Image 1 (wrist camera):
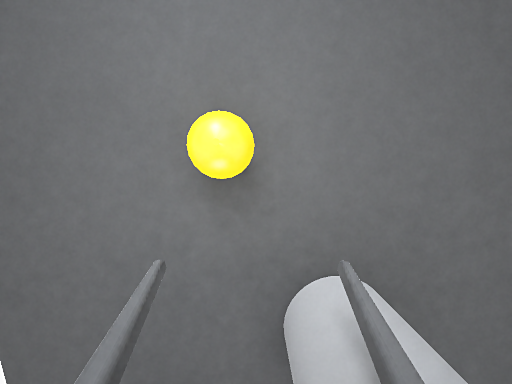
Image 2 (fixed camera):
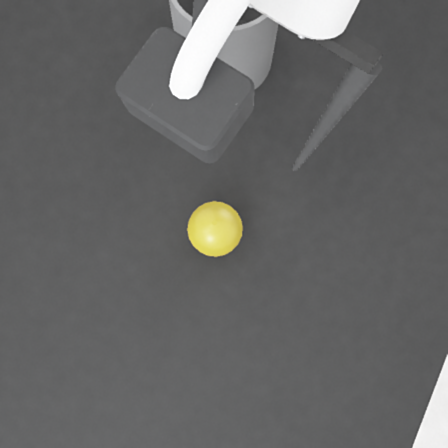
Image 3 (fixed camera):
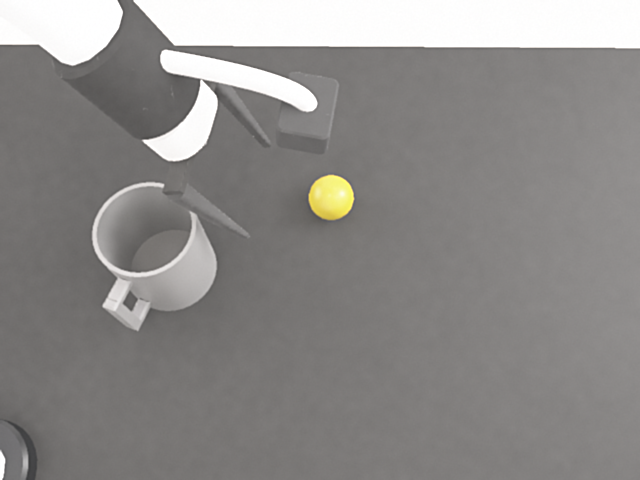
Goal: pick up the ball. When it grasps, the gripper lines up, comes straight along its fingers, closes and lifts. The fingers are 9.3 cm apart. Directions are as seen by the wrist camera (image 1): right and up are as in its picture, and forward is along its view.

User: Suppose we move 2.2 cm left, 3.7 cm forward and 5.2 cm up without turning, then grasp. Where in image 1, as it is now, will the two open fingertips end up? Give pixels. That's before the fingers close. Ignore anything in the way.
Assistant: (155, 172) and (288, 174)

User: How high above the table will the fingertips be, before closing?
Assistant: 1.6 cm

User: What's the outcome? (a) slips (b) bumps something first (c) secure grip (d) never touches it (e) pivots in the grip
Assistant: a
